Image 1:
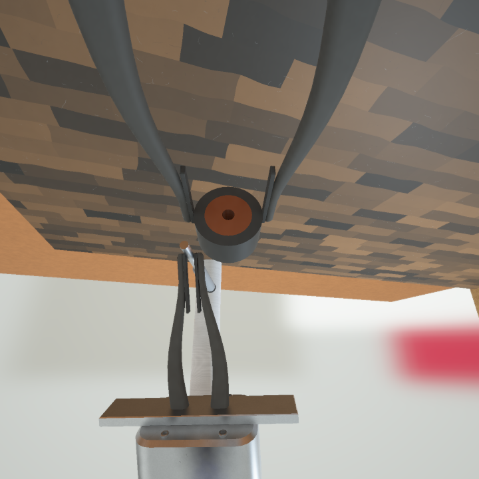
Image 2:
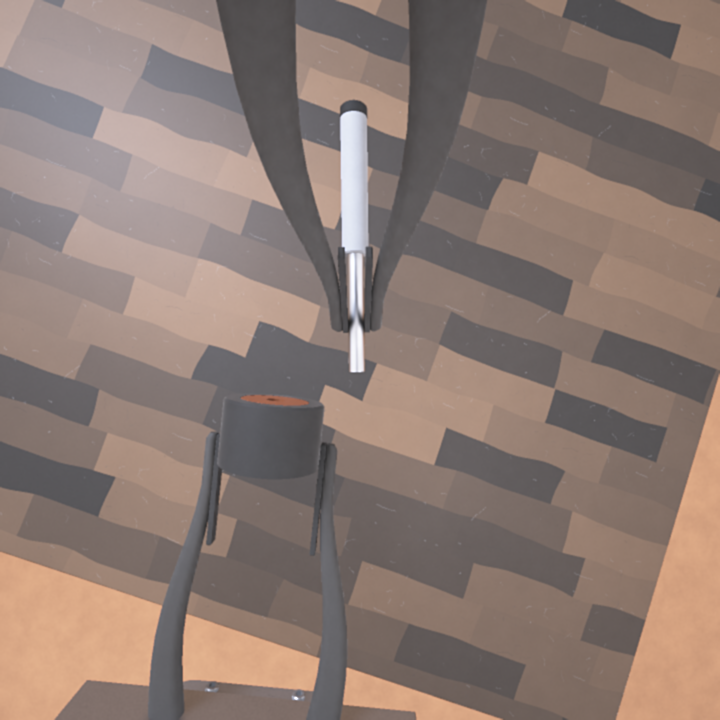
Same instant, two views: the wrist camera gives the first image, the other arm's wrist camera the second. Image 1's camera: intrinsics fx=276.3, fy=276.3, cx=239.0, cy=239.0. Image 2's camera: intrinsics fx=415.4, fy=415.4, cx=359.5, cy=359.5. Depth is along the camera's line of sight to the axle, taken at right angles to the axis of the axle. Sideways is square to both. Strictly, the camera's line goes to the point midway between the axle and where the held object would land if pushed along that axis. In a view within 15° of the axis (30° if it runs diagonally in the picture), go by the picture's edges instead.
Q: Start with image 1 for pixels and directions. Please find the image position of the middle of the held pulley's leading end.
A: (228, 235)
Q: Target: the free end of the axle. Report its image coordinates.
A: (183, 244)
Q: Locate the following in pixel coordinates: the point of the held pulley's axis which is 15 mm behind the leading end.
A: (228, 221)
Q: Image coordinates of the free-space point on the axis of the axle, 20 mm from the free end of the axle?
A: (173, 228)
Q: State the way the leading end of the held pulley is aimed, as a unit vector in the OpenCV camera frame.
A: [-0.03, 0.45, 0.89]
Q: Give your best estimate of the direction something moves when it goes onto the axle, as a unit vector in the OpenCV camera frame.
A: [0.08, 0.44, 0.89]
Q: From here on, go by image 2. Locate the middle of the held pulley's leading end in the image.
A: (275, 399)
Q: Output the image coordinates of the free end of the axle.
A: (356, 371)
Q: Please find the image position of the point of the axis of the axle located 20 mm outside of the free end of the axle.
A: (357, 430)
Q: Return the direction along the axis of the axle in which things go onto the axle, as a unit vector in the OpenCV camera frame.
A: [-0.01, -1.00, -0.01]
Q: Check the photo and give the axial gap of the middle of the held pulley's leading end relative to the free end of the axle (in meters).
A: 0.0093
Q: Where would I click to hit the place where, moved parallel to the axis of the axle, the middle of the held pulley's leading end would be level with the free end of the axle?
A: (275, 372)
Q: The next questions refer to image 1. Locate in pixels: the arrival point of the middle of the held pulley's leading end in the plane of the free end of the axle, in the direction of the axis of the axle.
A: (230, 242)
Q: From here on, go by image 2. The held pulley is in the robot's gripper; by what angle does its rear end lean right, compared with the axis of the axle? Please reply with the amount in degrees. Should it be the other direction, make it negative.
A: -7
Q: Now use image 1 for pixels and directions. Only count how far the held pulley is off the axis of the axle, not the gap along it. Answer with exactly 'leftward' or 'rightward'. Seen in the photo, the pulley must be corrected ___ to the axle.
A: leftward
